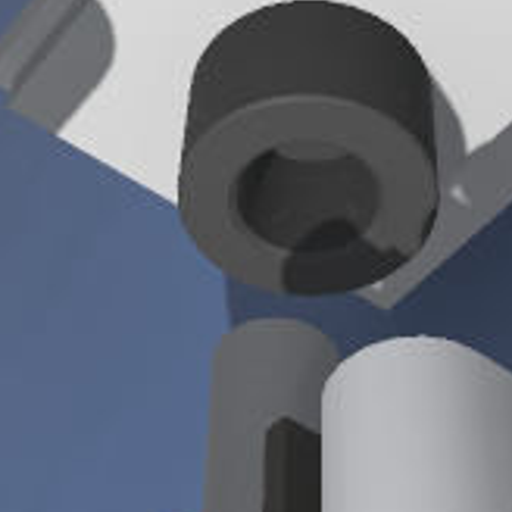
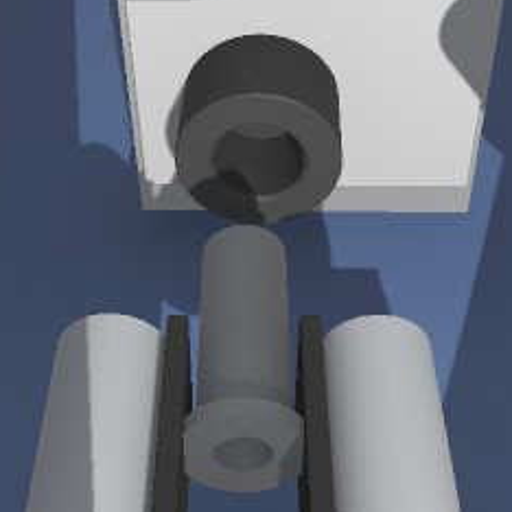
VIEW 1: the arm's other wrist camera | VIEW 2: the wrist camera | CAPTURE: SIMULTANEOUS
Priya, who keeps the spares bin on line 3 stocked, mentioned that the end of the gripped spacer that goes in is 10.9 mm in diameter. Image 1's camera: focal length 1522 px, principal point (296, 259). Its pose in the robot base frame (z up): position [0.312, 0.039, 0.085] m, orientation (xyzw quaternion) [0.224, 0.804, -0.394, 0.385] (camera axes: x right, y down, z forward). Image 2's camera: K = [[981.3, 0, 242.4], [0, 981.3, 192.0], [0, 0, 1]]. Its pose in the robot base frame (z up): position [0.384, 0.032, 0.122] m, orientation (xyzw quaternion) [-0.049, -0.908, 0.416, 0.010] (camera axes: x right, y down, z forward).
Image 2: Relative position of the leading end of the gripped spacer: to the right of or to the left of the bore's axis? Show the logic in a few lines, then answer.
Tip at (244, 255), bore at (258, 164)
Gap along the axis ≈ 21.6 mm
Pushed straight in, it lands at (249, 153)
Its miss has a component of 8.8 px to the left
Scale that way ≈ 6.69 px/mm
Offset = 8.8 / 6.69 = 1.3 mm
Answer: left

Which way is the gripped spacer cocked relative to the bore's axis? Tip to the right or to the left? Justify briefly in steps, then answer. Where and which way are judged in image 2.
Tip at (244, 255)
30 mm back along its center line: (243, 448)
If it were straight, that would be at (234, 448)
The difference has a component of 9.4 px to the right
At about 9.16 px/mm, that's 9.4 / 9.16 = 1.0 mm
Its rear end leans asin(1.0 / 30) = 2° that way, so its tip points to the left
Answer: left

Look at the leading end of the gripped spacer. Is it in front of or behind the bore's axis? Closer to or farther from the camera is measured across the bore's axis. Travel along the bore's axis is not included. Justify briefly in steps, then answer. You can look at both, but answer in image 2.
Image 2: tip at (244, 255), bore at (258, 164)
Image 1: tip at (275, 364), bore at (307, 204)
Let g be the gap along the axis, d the offset away from image 2's camera, and s the offset to the right in image 2
s ≈ -1.3 mm
In image 2 it looks 12.1 mm out along the axis: 0.63 g + 0.78 d + 0.01 s = 12.1
In image 1 it looks -2.3 mm across the axis (right is positive): 0.77 d + 0.63 s = -2.3
Solving: g = 21.6 mm, d = -1.9 mm
Answer: in front
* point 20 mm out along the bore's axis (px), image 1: (303, 353)
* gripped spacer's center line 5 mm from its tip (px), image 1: (274, 406)
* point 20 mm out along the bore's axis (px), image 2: (254, 257)
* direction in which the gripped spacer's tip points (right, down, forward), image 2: [0.00, -0.65, 0.76]
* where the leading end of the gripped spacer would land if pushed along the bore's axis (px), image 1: (283, 201)
